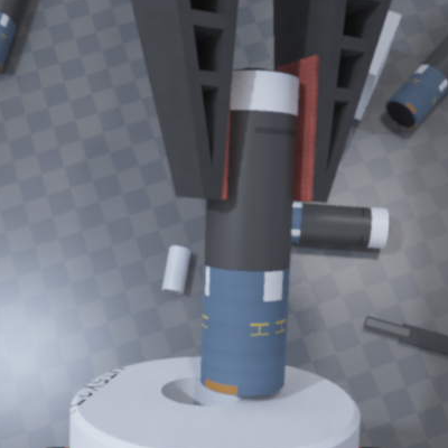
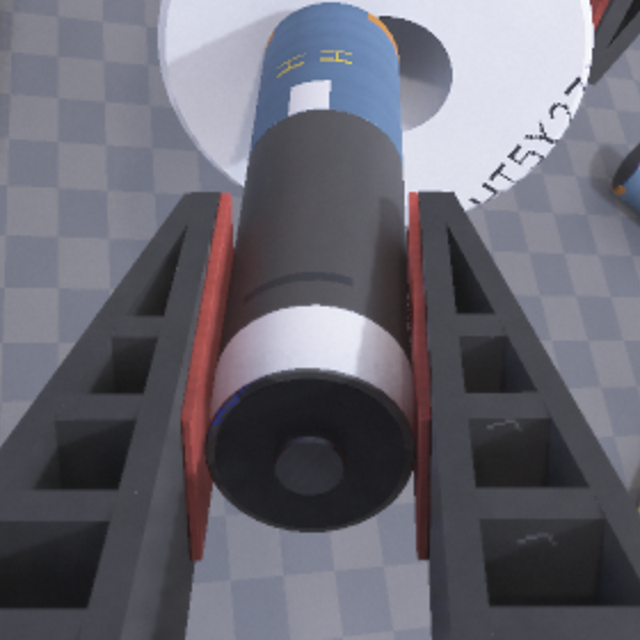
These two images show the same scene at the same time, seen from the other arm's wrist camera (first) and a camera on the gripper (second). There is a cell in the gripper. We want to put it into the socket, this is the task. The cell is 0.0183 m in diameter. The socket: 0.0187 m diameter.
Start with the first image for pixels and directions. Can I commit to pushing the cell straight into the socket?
No. Shift the cell 8.2 mm left. Then slide it straight in.

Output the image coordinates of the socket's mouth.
(204, 390)

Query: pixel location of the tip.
(242, 382)

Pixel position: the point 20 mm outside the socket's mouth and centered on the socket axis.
(207, 299)

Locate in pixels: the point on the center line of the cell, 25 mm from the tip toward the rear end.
(246, 268)

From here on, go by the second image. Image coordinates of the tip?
(331, 60)

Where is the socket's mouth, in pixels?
(385, 76)

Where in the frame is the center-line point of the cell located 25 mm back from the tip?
(325, 173)

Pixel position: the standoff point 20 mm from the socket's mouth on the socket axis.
(387, 163)

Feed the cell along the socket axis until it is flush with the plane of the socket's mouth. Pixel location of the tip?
(331, 52)

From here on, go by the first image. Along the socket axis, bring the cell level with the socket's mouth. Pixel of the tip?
(241, 392)
